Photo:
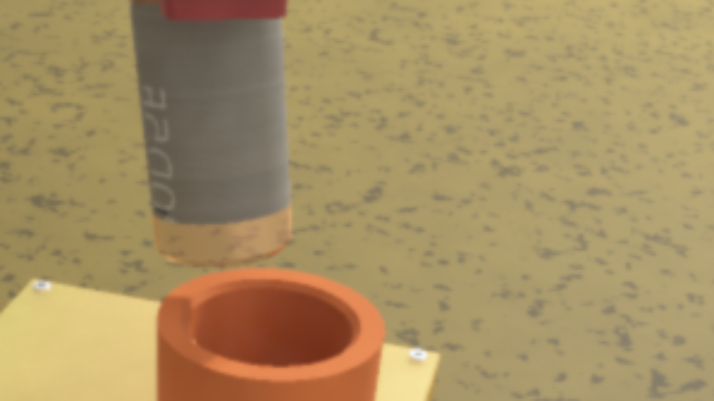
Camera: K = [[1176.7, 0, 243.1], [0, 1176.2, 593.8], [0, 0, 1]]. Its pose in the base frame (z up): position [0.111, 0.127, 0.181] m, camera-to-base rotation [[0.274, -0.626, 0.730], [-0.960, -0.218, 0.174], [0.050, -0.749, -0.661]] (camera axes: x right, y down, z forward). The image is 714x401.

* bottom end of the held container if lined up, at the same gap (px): (274, 265)
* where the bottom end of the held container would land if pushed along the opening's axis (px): (222, 303)
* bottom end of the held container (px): (224, 249)
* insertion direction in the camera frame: [-0.05, 0.75, 0.66]

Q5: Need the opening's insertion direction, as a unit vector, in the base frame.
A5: [0.00, 0.00, -1.00]
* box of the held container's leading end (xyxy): [166, 232, 283, 267]
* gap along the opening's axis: 13 mm
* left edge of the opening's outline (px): (187, 315)

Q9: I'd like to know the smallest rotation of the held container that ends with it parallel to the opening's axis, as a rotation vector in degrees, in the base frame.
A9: [9, -7, 0]

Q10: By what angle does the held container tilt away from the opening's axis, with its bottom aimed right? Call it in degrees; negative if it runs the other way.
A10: 7

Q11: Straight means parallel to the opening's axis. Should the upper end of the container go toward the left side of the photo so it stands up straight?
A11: No
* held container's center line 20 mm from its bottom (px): (217, 155)

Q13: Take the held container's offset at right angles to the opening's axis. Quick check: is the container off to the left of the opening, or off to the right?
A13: It's off to the left.

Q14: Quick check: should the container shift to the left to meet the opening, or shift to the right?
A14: It should shift to the right.

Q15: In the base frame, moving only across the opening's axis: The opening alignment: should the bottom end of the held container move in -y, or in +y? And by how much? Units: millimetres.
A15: 13 mm -y
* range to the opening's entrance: 27.4 cm

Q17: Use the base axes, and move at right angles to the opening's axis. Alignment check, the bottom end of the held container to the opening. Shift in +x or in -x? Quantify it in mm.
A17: 4 mm -x

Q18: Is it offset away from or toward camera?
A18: Away
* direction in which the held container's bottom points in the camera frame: [0.07, 0.84, 0.54]
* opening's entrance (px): (271, 320)

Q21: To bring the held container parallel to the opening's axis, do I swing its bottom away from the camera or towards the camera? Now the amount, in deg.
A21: 9 deg away
